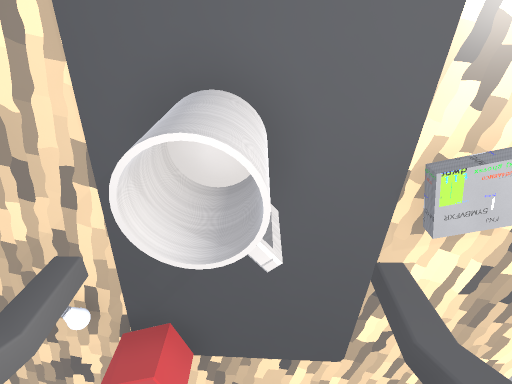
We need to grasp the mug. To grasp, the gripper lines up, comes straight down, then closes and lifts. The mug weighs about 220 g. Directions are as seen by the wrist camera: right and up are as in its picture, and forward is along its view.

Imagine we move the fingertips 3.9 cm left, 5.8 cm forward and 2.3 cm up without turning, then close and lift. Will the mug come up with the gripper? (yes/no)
no
